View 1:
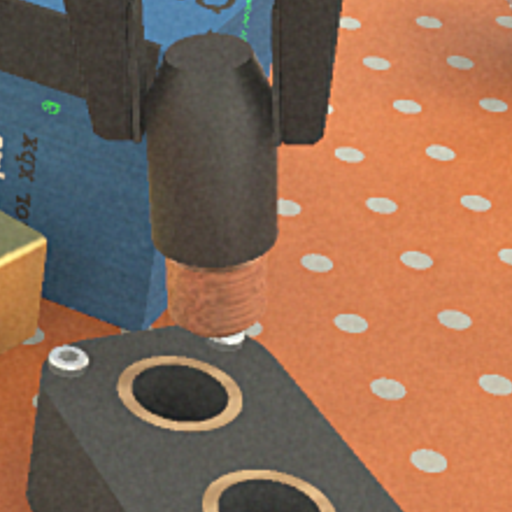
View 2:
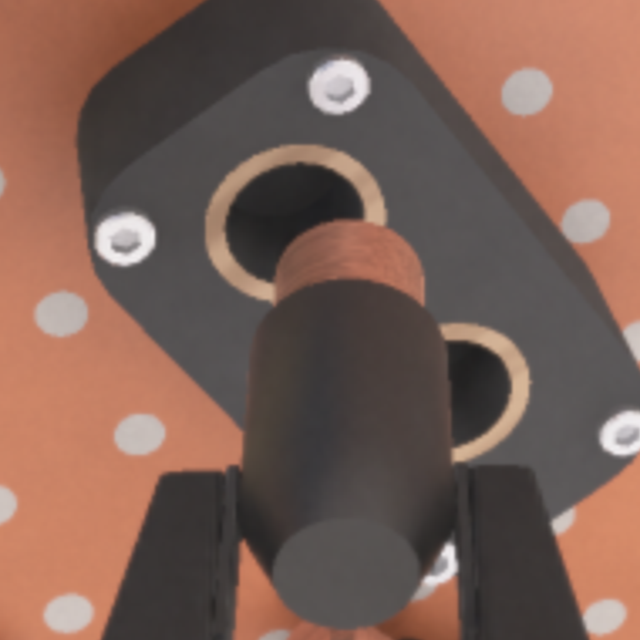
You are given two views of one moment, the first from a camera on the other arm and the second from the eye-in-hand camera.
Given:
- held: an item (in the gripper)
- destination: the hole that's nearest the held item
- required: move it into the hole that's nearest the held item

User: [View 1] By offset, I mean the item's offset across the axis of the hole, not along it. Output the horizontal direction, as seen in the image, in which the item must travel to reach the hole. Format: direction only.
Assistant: left

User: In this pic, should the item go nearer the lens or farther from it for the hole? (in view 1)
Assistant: Nearer

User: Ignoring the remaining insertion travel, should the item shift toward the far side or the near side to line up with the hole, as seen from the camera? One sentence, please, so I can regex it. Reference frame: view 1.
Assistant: It should shift toward the near side.

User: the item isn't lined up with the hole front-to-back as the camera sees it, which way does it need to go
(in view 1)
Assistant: forward, toward the camera

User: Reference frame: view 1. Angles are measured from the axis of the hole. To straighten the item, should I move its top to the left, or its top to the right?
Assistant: Top to the right

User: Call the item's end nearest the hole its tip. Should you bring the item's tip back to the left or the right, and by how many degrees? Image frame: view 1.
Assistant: The left, 10°
